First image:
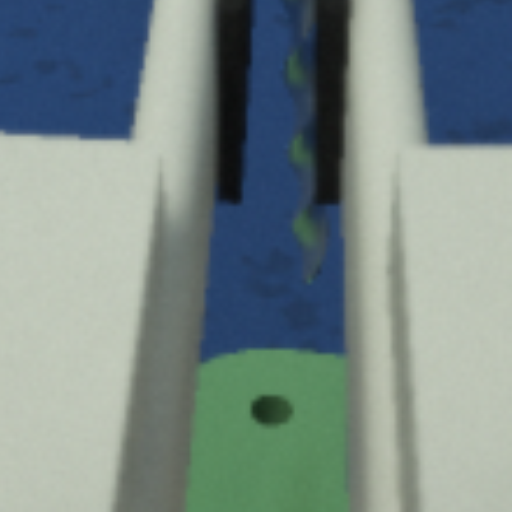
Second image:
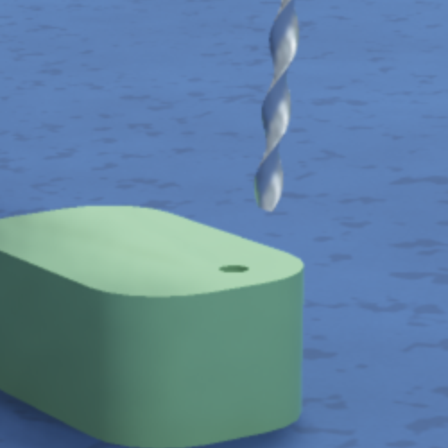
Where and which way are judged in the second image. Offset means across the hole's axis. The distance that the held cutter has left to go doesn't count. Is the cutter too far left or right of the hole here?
right

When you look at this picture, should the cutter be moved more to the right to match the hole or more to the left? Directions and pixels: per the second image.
left

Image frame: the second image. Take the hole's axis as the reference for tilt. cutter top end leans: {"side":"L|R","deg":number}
{"side":"R","deg":5}

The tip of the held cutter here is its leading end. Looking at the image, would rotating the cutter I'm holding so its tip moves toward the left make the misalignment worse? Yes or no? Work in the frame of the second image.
Yes

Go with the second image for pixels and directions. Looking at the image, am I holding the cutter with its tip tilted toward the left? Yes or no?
Yes

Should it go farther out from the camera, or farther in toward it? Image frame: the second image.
Farther out from the camera, 8 mm.
